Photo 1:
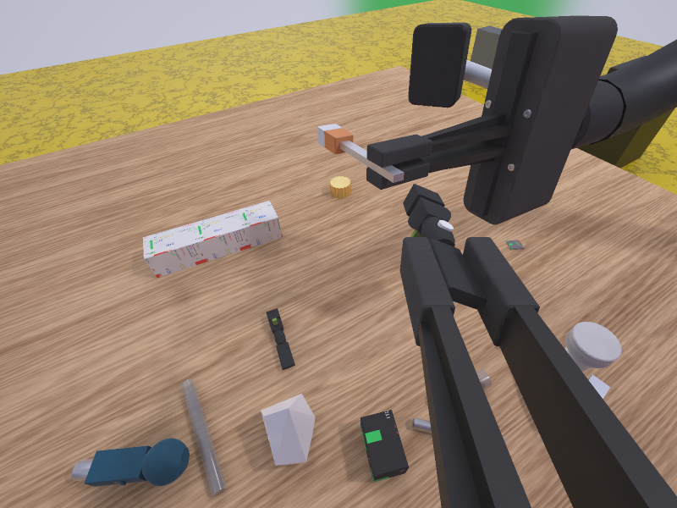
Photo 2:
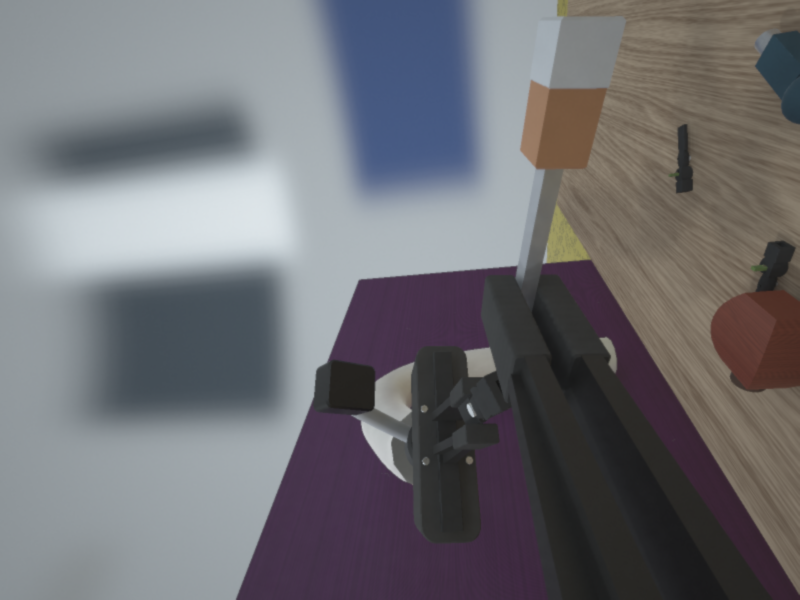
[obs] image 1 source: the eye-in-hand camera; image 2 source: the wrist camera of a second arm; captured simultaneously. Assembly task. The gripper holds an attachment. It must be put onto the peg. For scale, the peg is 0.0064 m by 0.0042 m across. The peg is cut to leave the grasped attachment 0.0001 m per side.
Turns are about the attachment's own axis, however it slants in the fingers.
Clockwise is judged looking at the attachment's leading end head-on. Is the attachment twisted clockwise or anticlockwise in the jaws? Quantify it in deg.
23° anticlockwise
